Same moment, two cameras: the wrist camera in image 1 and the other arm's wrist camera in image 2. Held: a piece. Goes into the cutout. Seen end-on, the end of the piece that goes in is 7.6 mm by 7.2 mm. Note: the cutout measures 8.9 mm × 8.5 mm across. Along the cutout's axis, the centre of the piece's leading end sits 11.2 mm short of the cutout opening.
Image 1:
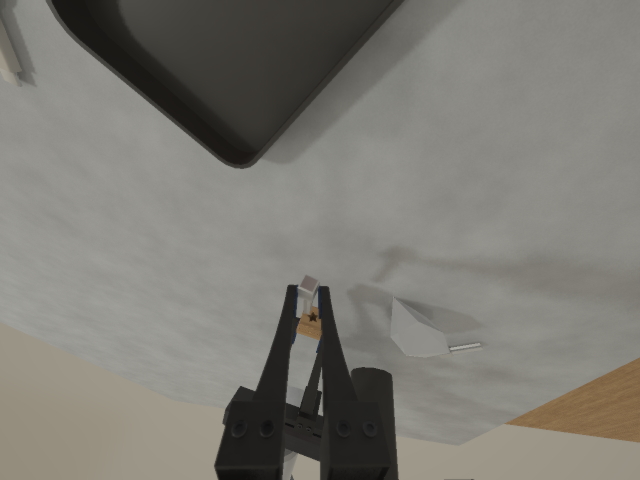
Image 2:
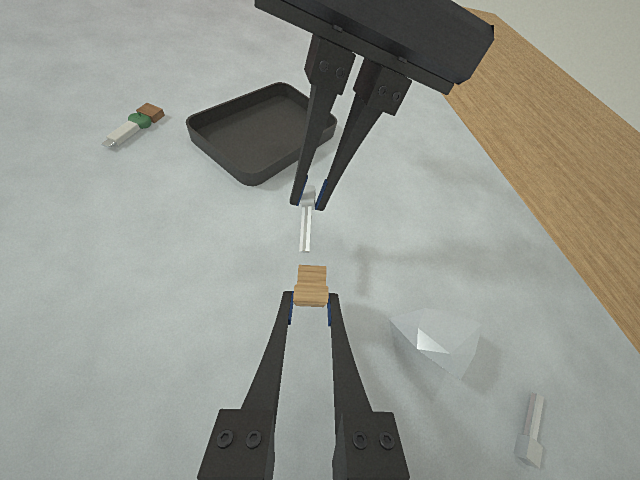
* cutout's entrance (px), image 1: [313, 317]
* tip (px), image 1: [306, 310]
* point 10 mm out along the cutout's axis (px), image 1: [313, 313]
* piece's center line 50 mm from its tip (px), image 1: [308, 283]
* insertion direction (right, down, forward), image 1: [-0.09, 0.57, 0.82]
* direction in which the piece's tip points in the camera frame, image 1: [-0.08, 0.56, 0.83]
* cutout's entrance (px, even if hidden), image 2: [312, 268]
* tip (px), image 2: [304, 252]
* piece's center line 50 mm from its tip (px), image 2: [308, 189]
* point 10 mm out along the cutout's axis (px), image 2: [312, 254]
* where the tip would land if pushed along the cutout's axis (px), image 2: [303, 268]
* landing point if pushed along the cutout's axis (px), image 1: [306, 315]
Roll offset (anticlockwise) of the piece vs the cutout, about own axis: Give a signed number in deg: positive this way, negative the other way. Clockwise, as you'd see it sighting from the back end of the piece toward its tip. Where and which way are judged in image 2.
-7
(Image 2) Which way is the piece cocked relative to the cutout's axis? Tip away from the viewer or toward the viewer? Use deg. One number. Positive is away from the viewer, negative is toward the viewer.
1
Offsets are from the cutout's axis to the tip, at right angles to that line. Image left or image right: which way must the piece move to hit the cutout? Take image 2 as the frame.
Image right
